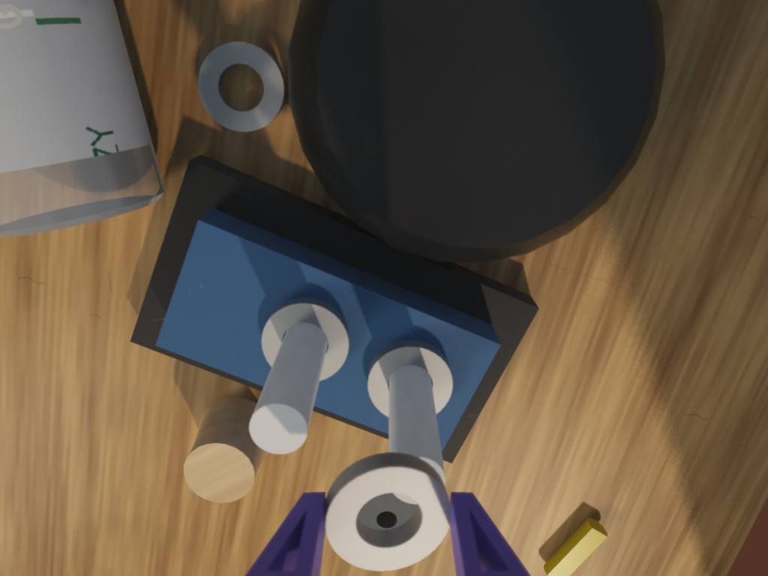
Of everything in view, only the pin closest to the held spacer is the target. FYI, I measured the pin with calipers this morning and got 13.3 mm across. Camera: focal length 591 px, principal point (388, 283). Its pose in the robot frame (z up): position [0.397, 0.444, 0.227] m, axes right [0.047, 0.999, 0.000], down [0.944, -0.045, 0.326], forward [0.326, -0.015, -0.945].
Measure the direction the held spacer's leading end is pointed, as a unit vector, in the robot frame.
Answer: [-0.01, -0.14, -0.99]
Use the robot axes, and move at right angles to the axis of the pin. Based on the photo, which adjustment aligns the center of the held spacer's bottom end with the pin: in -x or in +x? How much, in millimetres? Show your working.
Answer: Move right ≈ 7.2 mm, along [0.01, 1.00, 0.00]
Move away from the camera ≈ 3.4 mm, along [1.00, -0.01, 0.00]
x: 7.2 × 0.01 + 3.4 × 1.0 = 3.5 mm
Answer: +x, 3.5 mm
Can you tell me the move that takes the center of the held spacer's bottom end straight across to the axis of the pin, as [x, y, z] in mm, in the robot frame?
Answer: [3.4, 7.2, 0.0]
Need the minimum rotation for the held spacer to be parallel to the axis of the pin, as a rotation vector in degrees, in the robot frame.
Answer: [8, -1, 0]
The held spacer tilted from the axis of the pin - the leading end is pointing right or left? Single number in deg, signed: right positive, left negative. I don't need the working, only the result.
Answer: -8
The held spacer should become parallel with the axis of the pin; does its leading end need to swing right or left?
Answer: right
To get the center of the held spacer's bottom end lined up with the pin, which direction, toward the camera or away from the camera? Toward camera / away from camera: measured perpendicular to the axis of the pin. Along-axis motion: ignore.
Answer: away
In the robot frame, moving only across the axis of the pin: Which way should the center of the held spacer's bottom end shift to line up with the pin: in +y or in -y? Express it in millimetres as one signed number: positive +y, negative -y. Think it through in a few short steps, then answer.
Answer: Move right ≈ 7.2 mm, along [0.01, 1.00, 0.00]
Move away from the camera ≈ 3.4 mm, along [1.00, -0.01, 0.00]
y: 7.2 × 1.0 + 3.4 × -0.01 = 7.2 mm
Answer: 7.2
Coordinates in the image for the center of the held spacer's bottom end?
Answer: (386, 503)
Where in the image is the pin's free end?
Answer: (417, 481)
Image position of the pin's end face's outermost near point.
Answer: (416, 457)
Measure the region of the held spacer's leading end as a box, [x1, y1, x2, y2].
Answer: [324, 451, 445, 552]
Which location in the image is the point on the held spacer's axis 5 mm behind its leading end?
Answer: (389, 519)
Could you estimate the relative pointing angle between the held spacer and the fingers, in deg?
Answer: 8°
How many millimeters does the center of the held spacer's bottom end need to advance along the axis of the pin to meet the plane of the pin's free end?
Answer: 11.6 mm
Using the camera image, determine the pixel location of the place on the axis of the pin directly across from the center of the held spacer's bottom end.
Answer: (419, 515)
